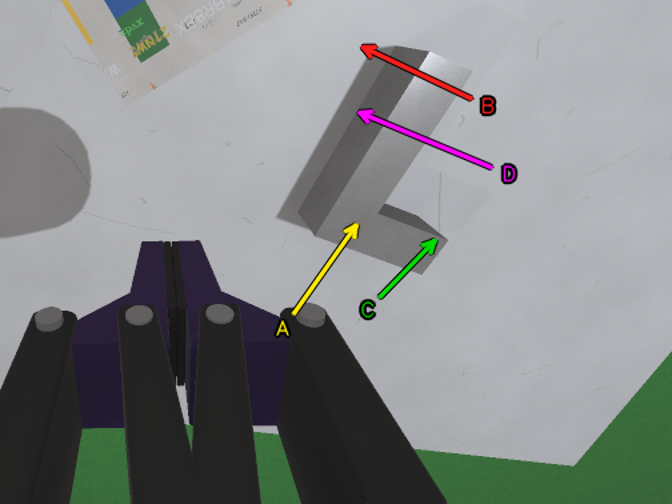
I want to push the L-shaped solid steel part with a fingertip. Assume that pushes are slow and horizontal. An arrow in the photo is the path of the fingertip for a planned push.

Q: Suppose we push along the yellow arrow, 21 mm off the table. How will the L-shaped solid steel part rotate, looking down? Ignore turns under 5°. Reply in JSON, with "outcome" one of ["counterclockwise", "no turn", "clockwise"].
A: {"outcome": "no turn"}
